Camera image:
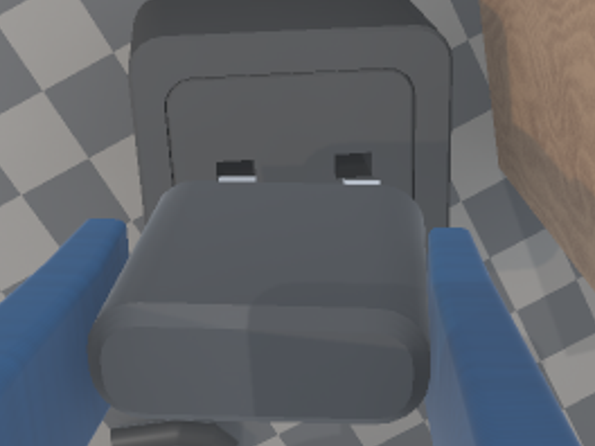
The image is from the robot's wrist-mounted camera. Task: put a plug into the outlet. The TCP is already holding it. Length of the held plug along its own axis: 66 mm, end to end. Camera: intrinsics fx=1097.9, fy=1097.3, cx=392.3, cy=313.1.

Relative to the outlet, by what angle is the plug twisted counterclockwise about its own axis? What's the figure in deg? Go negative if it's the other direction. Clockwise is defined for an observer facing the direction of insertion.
-2

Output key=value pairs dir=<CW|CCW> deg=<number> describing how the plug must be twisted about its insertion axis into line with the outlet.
dir=CCW deg=2

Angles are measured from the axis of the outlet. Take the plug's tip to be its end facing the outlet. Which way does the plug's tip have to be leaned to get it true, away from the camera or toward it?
Toward

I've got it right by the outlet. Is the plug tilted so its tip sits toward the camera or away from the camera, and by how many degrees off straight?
Tip away from the camera, 3°
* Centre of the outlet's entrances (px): x=295, y=169
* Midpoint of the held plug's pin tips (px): x=300, y=188
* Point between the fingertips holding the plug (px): x=279, y=292
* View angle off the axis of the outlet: 21°
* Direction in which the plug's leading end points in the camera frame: [0.01, -0.46, 0.89]
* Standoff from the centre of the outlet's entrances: 10 mm
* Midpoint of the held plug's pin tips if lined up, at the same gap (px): x=301, y=188
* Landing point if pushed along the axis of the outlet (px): x=294, y=168
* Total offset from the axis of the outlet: 0 mm
